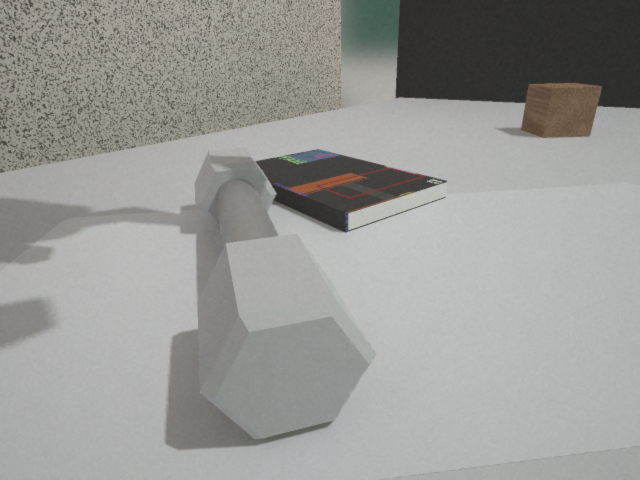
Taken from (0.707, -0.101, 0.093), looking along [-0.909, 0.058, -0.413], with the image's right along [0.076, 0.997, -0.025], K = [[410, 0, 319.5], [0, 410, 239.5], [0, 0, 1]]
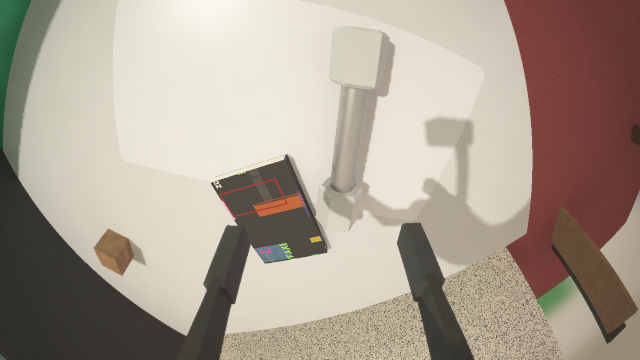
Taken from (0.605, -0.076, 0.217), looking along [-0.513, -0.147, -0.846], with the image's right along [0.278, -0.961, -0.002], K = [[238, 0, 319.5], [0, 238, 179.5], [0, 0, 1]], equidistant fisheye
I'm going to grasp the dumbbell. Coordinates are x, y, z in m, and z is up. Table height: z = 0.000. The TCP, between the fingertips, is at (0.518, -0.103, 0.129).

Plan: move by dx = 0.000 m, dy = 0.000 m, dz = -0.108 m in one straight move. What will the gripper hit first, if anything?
Nothing

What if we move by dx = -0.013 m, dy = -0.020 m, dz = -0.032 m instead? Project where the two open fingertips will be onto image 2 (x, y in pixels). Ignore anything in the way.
(285, 221) and (402, 218)

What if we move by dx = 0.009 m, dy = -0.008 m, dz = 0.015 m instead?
(258, 250) and (427, 245)
